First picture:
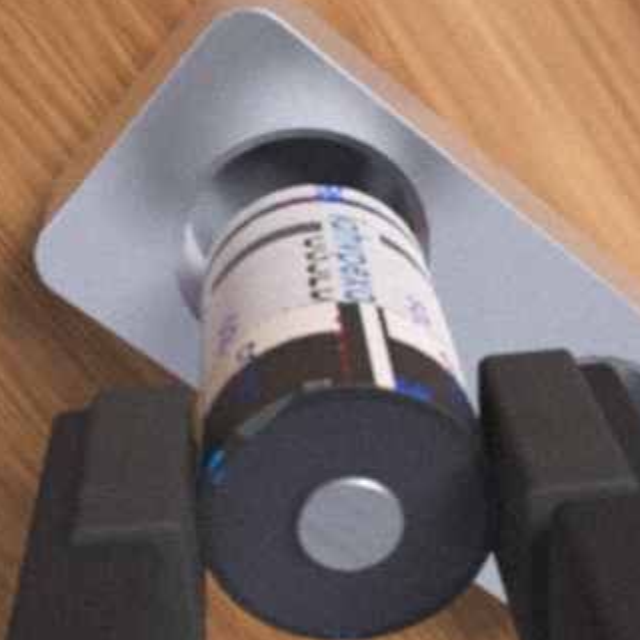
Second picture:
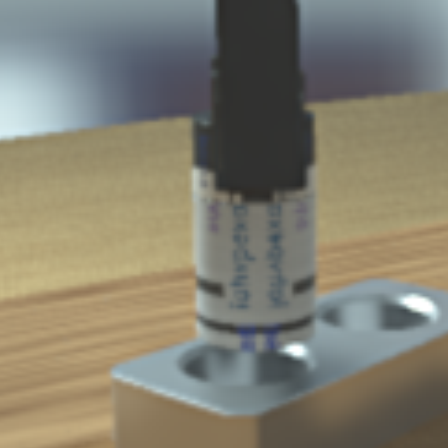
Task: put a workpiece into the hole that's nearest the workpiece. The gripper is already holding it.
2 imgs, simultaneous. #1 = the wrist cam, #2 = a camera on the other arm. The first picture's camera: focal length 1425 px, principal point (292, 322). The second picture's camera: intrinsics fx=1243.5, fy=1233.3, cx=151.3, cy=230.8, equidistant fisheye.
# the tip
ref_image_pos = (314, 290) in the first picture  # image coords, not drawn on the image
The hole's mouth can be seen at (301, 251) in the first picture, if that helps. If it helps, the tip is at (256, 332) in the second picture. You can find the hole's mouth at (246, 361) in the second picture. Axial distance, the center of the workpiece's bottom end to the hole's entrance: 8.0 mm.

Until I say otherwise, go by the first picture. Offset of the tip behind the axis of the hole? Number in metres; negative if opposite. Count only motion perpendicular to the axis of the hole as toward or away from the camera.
+0.0030
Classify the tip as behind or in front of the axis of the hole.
behind
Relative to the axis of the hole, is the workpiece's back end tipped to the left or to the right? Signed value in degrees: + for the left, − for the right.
0
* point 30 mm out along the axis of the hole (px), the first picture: (313, 338)
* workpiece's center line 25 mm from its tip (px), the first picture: (326, 368)
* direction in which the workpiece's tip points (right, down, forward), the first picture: [-0.05, -0.43, 0.90]
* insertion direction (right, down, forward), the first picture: [-0.05, -0.43, 0.90]
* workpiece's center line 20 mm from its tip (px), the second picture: (255, 262)
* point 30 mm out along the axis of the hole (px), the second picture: (244, 257)
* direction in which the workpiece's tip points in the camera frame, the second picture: [0.04, 0.97, 0.23]
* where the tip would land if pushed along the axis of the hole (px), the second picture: (257, 359)
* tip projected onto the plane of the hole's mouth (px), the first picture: (311, 269)
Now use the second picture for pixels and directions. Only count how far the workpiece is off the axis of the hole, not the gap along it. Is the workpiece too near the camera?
No
